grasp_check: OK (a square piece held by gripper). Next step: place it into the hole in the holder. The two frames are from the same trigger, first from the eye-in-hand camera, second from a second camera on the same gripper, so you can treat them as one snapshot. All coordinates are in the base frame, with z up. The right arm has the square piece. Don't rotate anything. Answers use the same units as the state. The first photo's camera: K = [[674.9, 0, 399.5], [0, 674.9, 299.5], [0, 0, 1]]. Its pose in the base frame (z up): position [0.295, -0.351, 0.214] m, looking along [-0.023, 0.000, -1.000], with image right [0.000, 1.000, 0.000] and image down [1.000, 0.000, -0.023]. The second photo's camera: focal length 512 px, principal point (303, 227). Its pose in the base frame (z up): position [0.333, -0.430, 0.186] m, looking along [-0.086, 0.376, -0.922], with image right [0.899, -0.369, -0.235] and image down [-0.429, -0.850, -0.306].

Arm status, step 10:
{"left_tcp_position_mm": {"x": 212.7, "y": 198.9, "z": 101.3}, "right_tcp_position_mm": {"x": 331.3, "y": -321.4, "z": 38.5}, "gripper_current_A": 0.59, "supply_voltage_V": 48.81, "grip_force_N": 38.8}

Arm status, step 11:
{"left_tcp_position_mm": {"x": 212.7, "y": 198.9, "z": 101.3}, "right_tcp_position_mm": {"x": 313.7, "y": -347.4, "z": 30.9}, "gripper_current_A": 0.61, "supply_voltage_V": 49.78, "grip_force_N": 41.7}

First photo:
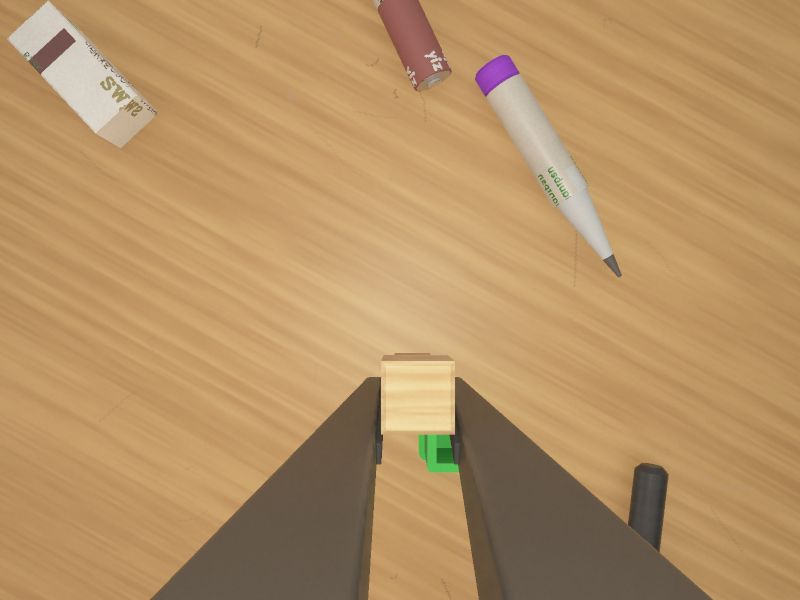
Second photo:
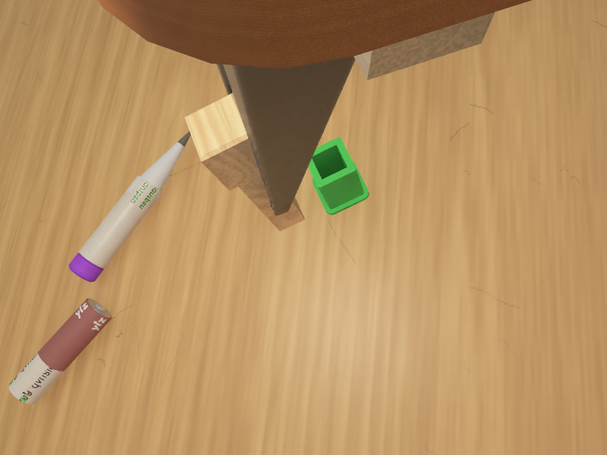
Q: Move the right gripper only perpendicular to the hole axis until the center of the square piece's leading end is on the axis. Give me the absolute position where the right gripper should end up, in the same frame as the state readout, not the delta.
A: {"x": 337.2, "y": -334.1, "z": 30.9}
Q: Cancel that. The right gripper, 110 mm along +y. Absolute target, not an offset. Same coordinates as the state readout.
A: {"x": 313.7, "y": -237.4, "z": 30.9}
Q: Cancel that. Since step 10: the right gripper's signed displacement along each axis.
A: {"x": -17.6, "y": -26.0, "z": -7.6}
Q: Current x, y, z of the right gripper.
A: {"x": 313.7, "y": -347.4, "z": 30.9}
